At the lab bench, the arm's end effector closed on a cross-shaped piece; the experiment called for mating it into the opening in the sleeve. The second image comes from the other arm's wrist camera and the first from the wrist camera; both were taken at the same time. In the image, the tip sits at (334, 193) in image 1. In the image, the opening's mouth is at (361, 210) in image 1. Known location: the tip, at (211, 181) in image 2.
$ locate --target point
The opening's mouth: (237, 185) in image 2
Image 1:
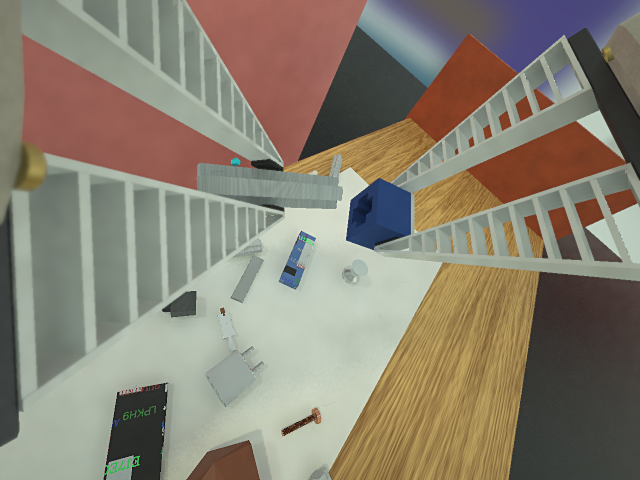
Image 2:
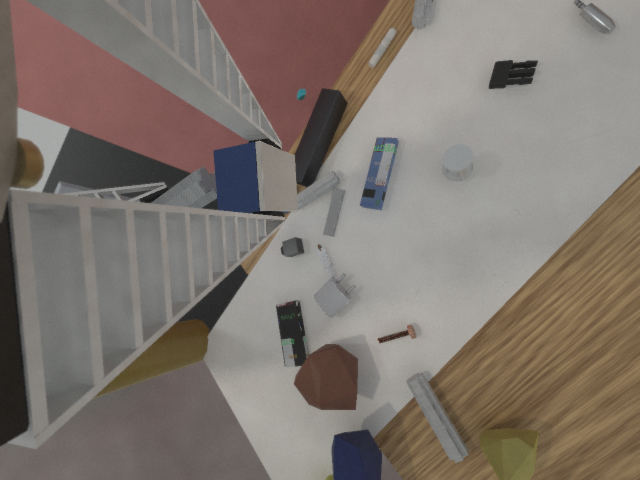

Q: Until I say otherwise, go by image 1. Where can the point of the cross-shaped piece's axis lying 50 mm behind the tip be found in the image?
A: (249, 187)
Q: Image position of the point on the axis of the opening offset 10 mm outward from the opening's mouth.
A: (347, 204)
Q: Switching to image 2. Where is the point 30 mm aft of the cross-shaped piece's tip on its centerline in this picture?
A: (179, 203)
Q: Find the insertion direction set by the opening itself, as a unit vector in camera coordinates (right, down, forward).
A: [0.91, -0.01, -0.41]
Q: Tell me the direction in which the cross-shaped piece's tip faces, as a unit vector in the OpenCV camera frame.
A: [0.84, -0.35, -0.41]
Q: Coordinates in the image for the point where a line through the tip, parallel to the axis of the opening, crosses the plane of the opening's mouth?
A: (237, 177)
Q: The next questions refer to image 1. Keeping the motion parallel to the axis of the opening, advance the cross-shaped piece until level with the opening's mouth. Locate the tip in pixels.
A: (361, 204)
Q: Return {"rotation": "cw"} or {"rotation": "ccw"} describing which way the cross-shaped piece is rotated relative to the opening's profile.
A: {"rotation": "cw"}
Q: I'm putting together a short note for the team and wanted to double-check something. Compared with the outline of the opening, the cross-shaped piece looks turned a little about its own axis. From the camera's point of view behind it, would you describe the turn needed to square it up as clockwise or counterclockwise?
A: Counterclockwise
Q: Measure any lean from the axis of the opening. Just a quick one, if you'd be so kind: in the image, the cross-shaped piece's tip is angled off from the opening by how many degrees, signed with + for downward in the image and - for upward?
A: -16.0°
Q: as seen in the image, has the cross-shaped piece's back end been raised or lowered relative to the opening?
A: it's been lowered.
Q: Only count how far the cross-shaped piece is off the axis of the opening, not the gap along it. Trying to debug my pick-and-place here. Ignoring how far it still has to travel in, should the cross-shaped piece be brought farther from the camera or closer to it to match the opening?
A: Closer
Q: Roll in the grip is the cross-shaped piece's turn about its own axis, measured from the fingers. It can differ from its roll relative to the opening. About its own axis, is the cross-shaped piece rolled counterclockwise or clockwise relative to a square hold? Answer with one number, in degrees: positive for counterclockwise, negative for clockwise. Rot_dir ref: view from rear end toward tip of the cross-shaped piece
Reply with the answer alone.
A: -10.7
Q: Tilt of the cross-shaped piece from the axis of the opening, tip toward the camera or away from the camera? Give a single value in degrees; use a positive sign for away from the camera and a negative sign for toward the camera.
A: 12.3
